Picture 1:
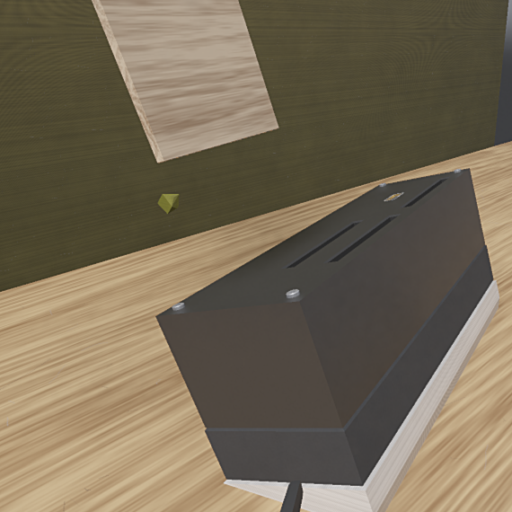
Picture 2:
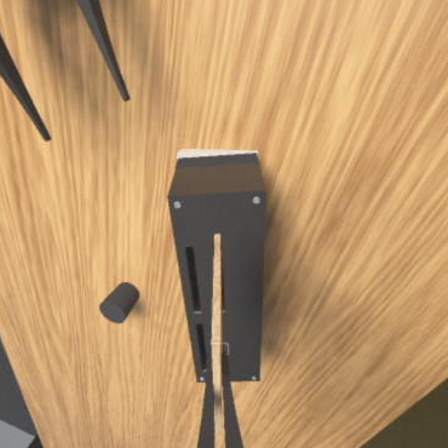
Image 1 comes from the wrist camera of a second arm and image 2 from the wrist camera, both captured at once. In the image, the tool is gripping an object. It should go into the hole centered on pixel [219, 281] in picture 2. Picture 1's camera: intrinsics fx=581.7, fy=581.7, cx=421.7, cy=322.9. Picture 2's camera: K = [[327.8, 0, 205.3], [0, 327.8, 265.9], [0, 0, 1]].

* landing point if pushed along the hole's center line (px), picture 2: (218, 235)
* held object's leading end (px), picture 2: (218, 281)
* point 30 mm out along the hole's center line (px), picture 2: (219, 311)
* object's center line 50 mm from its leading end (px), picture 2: (217, 361)
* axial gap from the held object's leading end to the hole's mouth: 45.4 mm
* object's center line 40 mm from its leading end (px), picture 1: (176, 5)
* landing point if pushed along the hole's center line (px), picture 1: (272, 276)
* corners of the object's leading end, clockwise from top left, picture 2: (214, 234), (220, 234), (221, 319), (217, 319)

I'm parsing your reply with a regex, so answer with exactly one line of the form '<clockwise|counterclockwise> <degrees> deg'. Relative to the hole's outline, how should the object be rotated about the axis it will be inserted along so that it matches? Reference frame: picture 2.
counterclockwise 2 deg

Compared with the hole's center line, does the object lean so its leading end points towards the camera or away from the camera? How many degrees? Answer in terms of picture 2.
0 deg
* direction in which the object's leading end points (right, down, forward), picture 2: [0.04, -0.59, 0.81]
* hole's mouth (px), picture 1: (326, 241)
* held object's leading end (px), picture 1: (225, 143)
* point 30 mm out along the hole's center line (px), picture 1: (303, 166)

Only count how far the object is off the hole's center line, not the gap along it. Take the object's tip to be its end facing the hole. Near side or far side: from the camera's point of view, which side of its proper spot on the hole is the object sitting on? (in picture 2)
Near side

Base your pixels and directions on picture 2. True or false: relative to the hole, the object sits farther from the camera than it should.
False

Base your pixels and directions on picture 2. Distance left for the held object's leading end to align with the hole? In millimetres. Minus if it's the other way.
-0.7
